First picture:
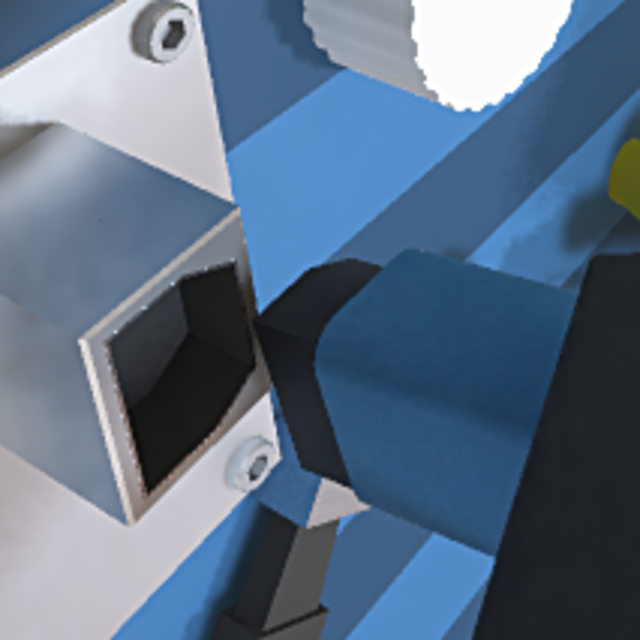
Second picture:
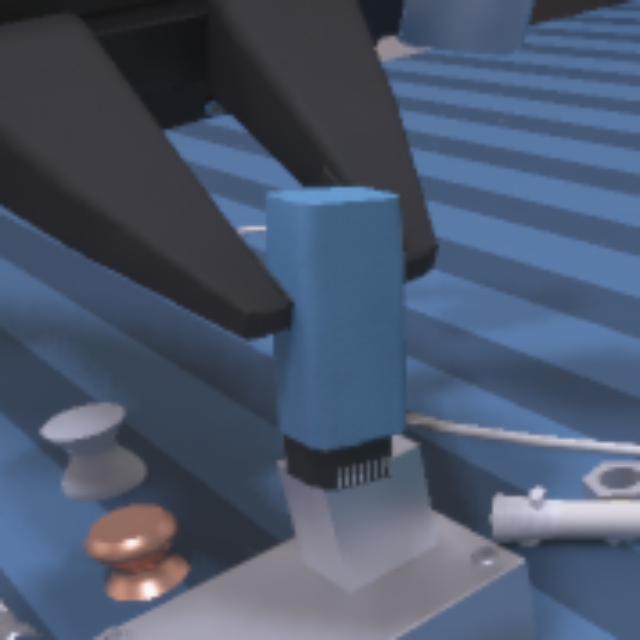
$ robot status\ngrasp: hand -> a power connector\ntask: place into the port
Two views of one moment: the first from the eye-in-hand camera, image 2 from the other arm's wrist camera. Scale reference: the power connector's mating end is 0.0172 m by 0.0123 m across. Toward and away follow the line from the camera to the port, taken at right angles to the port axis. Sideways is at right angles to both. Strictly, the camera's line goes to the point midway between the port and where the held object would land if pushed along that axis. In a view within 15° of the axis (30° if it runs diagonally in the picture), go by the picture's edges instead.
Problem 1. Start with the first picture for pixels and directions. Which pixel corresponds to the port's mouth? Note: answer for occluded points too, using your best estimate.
(188, 366)
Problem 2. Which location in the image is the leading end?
(321, 349)
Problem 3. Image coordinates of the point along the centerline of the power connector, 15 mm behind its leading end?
(444, 391)
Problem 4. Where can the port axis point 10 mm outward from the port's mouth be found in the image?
(275, 415)
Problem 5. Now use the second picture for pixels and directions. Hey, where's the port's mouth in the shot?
(347, 452)
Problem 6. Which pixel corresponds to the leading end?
(345, 473)
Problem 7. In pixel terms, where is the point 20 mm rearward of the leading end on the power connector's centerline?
(341, 367)
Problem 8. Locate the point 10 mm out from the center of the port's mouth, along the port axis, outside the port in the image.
(336, 406)
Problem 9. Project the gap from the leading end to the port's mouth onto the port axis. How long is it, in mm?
3.0 mm
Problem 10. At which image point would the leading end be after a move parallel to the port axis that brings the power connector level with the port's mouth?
(349, 488)
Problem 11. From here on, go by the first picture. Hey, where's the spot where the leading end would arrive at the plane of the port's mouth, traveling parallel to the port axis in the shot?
(297, 337)
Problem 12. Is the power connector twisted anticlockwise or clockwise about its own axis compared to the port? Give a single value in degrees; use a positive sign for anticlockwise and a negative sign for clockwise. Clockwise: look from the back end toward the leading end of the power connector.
0
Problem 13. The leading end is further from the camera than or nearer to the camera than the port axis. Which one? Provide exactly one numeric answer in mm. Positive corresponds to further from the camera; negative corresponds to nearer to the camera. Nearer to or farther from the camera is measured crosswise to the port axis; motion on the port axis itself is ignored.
12.9
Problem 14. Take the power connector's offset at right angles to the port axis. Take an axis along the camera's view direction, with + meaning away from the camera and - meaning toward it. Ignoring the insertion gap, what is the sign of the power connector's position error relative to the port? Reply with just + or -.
+
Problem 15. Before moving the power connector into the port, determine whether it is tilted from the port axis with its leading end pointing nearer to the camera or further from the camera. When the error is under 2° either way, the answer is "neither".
Further
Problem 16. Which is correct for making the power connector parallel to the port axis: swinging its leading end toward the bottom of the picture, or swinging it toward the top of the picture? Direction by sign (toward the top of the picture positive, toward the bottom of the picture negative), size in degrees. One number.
6
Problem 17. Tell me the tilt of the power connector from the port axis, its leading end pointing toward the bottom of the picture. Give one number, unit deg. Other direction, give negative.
6
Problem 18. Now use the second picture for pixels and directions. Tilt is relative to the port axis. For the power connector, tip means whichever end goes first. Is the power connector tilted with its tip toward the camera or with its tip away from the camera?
It's tilted 5° with its tip toward the camera.
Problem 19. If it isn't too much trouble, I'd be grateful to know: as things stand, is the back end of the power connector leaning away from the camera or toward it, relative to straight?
Away
